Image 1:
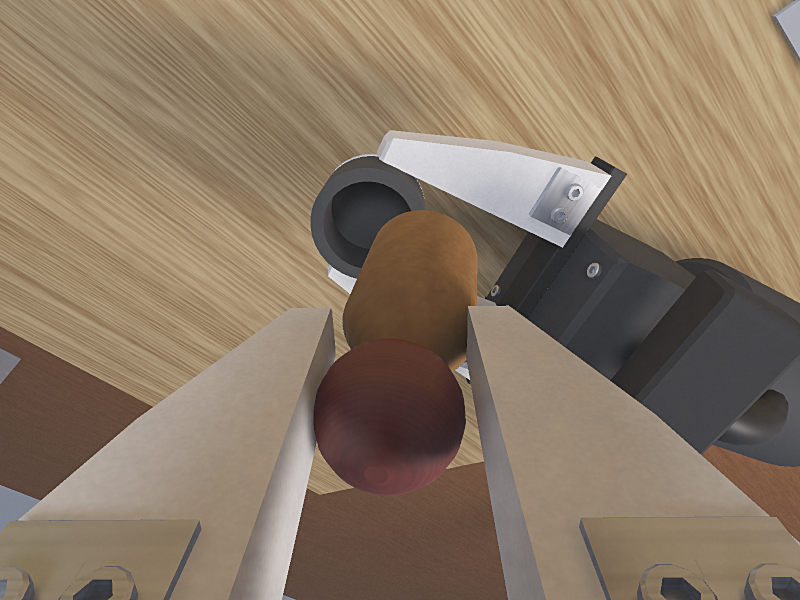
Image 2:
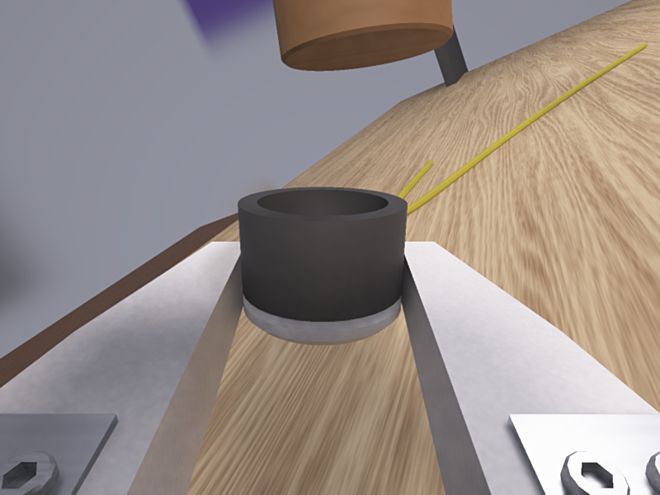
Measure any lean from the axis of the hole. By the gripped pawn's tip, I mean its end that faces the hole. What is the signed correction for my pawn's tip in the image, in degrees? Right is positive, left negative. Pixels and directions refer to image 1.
-7°
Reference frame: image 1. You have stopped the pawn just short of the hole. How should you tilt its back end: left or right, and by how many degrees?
Right, 7°
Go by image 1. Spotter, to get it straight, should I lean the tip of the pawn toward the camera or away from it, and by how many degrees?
Away from the camera, 6°
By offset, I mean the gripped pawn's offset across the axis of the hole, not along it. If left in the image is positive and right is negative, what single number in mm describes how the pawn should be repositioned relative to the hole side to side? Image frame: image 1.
+15 mm
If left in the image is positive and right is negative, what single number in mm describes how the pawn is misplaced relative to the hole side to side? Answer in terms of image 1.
-15 mm
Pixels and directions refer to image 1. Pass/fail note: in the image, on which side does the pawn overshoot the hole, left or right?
Right
